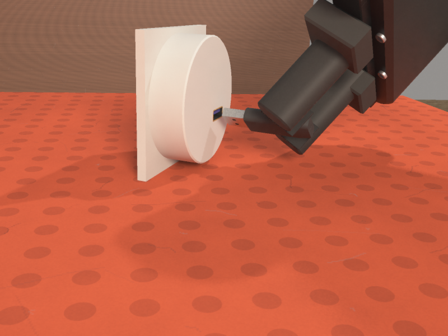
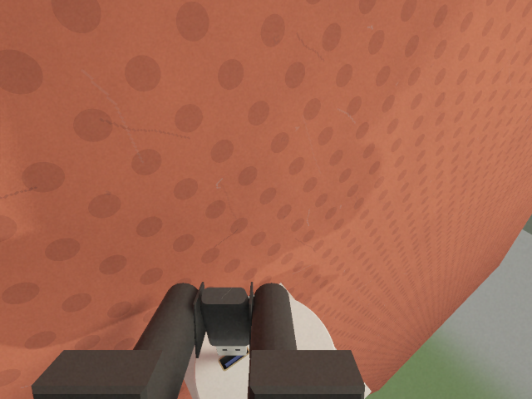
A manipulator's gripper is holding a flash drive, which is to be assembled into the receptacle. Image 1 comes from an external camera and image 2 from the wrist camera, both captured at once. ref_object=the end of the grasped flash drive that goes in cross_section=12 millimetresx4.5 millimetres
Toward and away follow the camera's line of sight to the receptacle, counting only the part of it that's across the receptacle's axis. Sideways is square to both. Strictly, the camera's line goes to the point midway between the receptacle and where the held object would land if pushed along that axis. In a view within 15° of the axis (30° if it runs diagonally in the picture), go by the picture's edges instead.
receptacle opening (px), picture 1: [217, 113]
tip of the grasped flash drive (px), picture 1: [226, 116]
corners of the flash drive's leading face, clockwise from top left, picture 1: [223, 107], [230, 117], [228, 125], [221, 115]
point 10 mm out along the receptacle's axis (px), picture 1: [236, 115]
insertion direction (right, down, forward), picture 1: [-0.93, -0.14, 0.33]
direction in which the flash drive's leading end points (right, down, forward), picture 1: [-0.91, -0.16, 0.37]
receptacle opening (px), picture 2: [234, 356]
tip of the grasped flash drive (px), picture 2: [232, 350]
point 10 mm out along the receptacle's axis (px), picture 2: [231, 347]
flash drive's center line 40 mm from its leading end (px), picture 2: [224, 300]
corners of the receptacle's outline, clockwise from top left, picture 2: [219, 360], [243, 342], [249, 352], [224, 370]
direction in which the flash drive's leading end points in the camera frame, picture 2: [0.00, 0.75, 0.66]
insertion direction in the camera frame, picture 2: [0.04, 0.73, 0.68]
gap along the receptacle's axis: 4.7 mm
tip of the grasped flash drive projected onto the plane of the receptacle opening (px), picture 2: [233, 354]
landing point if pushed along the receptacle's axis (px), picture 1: [217, 115]
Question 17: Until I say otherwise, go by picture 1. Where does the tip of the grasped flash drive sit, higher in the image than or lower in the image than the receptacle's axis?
lower
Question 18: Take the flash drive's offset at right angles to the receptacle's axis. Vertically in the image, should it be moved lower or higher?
Higher
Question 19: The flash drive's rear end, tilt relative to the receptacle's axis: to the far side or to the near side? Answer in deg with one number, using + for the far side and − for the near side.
-2.8
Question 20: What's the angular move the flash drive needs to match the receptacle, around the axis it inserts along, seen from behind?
34.6 degrees counterclockwise
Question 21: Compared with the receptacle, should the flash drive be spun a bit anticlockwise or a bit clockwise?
anticlockwise
